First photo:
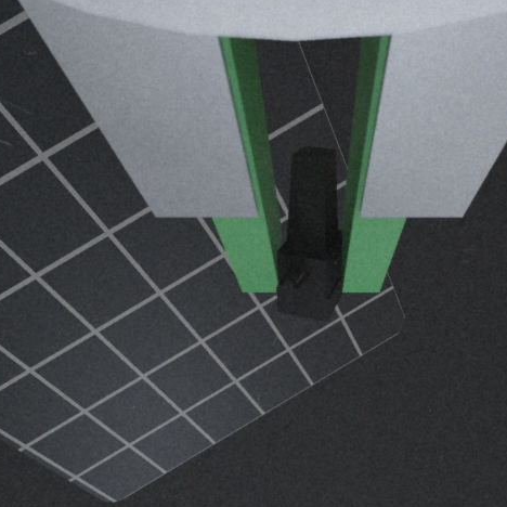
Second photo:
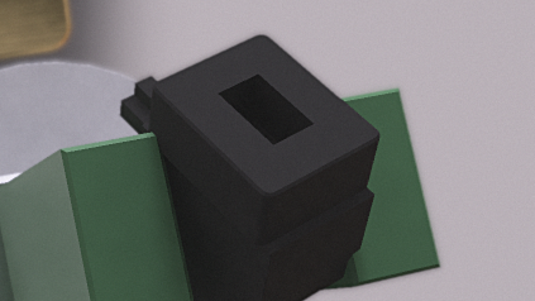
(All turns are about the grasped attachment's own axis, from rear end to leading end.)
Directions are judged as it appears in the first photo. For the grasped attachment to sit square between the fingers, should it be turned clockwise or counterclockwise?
counterclockwise
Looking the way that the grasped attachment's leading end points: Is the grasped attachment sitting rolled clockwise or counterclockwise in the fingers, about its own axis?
clockwise
